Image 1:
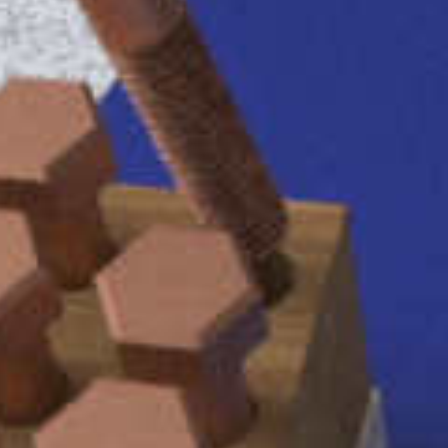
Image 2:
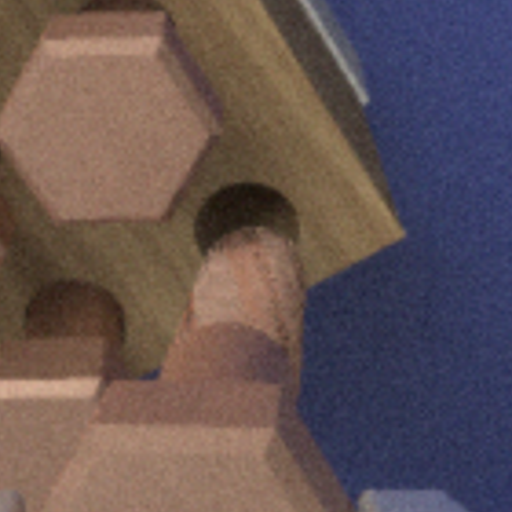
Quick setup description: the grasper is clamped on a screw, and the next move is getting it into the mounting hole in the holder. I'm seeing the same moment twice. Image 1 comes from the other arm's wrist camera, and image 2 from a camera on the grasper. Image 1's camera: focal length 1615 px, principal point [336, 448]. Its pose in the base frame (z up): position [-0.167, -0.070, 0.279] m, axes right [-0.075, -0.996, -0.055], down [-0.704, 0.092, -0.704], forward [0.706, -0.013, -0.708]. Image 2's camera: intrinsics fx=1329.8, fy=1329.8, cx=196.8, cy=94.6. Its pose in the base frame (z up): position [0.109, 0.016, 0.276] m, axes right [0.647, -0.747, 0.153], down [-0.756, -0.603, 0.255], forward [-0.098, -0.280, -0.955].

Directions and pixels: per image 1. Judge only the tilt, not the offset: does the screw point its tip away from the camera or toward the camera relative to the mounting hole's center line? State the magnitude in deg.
Toward, 8 degrees
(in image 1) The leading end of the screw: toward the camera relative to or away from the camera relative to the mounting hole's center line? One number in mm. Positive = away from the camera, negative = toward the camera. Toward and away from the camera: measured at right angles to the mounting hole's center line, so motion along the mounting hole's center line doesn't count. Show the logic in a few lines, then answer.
Image 1: tip at [252, 235], mounting hole at [254, 278]
Image 2: tip at [254, 277], mounting hole at [247, 230]
Let g be the gap along the axis, d the offset away from image 1's camera, and s the offset to the right in image 1
s ≈ 1.4 mm
In image 1 it looks 7.8 mm out along the axis: 0.66 g + 0.75 d = 7.8
In image 2 it looks 7.0 mm out along the axis: 0.44 g - 0.68 d + 0.59 s = 7.0
Solving: g = 12.8 mm, d = -0.8 mm
=> -0.8
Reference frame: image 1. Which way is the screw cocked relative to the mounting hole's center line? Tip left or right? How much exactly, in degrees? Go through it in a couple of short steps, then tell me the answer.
Tip at [252, 235]
50 mm back along its center line: [140, 20]
If it were straight, that would be at [210, 25]
The difference has a component of 67.7 px left
At about 6.17 px/mm, that's 67.7 / 6.17 = 11.0 mm
Its tail end leans asin(11.0 / 50) = 13° that way, so its tip points right
=> Right, 13 degrees
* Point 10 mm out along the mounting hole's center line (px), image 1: [246, 243]
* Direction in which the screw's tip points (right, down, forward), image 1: [0.33, 0.61, 0.72]
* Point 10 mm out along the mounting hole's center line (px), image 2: [249, 259]
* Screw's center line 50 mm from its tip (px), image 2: [228, 389]
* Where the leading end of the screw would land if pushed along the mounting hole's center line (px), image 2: [250, 239]
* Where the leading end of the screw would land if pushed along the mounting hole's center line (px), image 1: [261, 280]
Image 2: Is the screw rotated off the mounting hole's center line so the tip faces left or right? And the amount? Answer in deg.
Right, 5 degrees
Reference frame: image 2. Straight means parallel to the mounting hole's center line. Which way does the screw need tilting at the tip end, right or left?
Left
